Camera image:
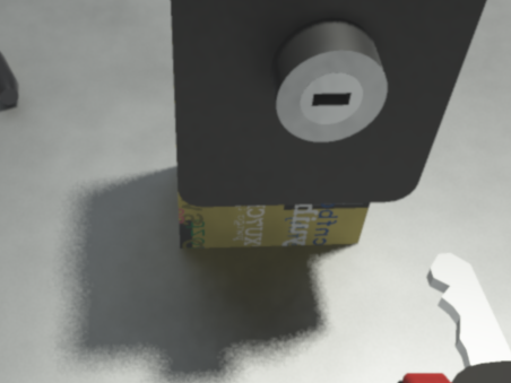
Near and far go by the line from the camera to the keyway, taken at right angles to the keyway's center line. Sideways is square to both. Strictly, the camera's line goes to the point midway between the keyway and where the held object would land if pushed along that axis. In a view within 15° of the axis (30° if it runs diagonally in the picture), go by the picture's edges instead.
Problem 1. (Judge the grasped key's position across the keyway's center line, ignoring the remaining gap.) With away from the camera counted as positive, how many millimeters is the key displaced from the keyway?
10.3 mm
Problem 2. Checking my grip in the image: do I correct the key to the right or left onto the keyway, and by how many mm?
Left, 12.0 mm
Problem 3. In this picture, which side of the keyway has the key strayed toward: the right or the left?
It has strayed toward the right.
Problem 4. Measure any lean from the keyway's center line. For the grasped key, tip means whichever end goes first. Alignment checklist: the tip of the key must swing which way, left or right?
right
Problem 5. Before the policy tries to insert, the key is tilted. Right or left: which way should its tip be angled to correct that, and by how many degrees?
Right, 4.0 degrees
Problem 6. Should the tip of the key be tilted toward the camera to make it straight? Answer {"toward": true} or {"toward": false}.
{"toward": false}
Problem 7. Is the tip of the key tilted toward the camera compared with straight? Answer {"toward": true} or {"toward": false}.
{"toward": true}
